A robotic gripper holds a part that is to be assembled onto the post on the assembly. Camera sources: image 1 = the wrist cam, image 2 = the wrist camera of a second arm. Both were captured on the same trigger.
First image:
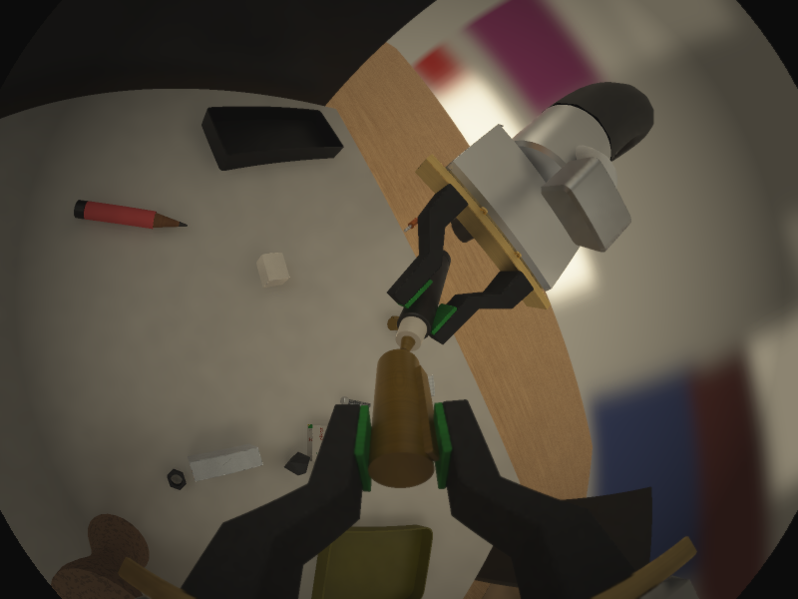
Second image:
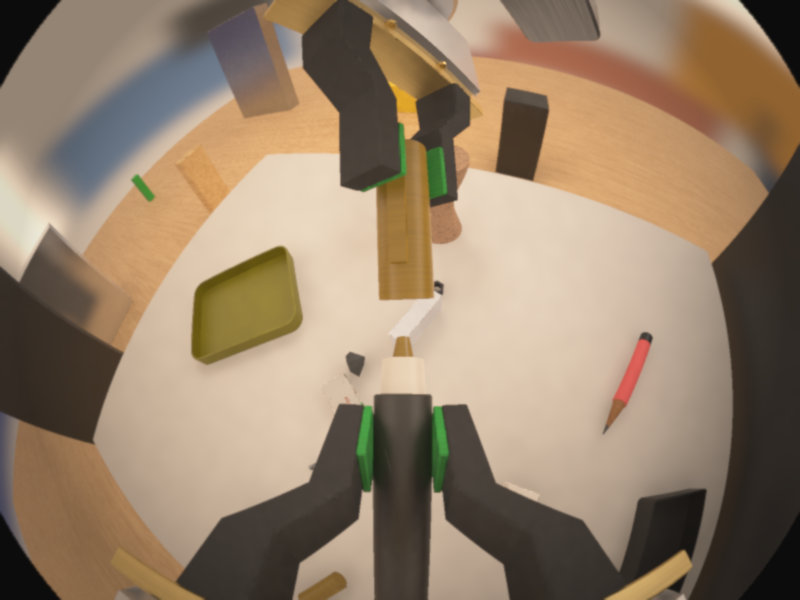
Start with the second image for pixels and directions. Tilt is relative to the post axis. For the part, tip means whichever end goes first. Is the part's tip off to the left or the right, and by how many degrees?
The right, 2.1°
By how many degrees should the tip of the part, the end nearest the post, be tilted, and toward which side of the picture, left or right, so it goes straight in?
2.1° to the left
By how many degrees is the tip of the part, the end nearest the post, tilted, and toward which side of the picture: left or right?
2.1° to the right
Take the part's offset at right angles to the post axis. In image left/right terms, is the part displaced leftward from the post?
No
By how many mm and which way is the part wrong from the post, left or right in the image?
1.1 mm right
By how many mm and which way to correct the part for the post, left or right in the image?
1.1 mm left
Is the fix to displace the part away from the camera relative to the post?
Yes
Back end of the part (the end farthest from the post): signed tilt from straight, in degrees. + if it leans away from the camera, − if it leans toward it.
-21.0°
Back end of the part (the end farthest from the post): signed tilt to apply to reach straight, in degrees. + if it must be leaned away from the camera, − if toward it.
21.0°
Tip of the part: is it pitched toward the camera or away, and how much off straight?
Away, 21.0°
